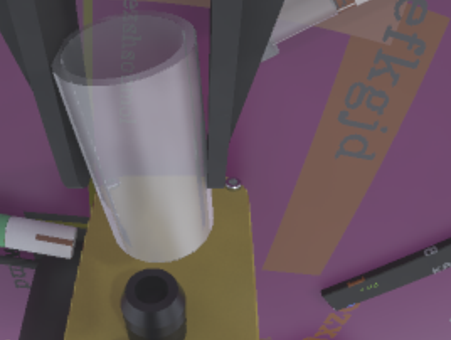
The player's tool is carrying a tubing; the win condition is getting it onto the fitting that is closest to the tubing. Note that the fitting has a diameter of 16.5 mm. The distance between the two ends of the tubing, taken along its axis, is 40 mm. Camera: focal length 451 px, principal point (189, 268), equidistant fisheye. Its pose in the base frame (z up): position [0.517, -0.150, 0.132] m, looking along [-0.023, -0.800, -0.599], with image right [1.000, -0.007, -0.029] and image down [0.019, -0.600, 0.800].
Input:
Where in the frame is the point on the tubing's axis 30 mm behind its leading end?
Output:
(134, 98)
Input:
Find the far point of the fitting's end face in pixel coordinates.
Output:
(149, 268)
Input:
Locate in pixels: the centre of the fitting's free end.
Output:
(151, 289)
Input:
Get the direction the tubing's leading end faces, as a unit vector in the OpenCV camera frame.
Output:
[0.09, 0.52, 0.85]
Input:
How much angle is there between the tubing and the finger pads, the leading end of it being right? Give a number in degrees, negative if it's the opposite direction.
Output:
5
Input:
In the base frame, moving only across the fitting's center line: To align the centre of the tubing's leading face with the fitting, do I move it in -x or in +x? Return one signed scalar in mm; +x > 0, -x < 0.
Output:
-4.0
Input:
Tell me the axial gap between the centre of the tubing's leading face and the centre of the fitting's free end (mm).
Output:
24.4 mm
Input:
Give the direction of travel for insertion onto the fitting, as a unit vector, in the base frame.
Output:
[0.00, -1.00, 0.00]
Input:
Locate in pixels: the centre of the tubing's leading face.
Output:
(162, 220)
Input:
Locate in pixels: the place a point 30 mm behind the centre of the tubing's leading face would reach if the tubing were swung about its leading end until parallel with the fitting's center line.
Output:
(153, 86)
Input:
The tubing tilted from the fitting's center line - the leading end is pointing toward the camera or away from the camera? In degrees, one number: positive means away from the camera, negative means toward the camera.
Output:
5
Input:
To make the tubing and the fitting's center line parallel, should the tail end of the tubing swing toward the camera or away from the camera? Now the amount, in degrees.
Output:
away, 5°
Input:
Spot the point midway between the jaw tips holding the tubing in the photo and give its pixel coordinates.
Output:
(148, 175)
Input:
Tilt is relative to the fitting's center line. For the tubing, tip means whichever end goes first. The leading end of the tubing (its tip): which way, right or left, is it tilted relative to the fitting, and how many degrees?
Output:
Right, 6°
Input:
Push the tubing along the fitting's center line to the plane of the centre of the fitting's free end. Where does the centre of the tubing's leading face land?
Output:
(168, 290)
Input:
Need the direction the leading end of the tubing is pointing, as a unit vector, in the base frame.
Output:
[0.08, -0.99, -0.09]
